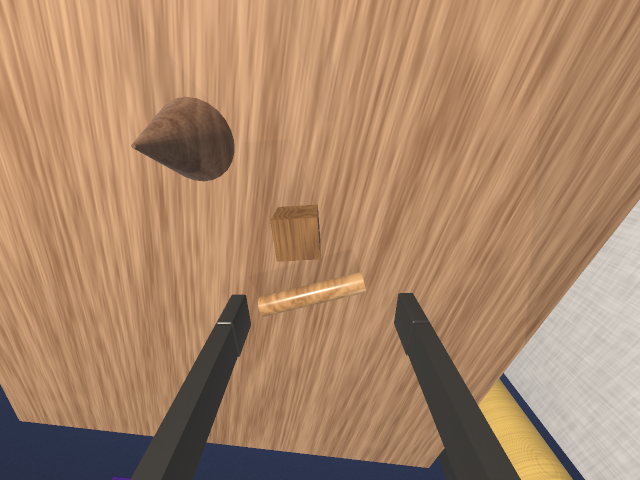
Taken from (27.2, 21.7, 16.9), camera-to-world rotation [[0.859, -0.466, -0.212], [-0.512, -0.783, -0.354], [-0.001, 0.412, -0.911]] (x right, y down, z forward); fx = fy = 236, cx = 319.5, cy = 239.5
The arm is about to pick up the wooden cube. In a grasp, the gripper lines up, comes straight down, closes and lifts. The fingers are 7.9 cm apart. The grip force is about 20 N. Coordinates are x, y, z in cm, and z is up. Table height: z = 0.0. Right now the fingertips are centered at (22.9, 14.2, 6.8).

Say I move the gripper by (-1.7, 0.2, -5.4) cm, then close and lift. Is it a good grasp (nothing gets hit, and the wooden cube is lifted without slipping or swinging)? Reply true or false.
false

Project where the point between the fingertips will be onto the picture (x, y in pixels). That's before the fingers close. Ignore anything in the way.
(300, 268)

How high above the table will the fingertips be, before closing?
1.5 cm
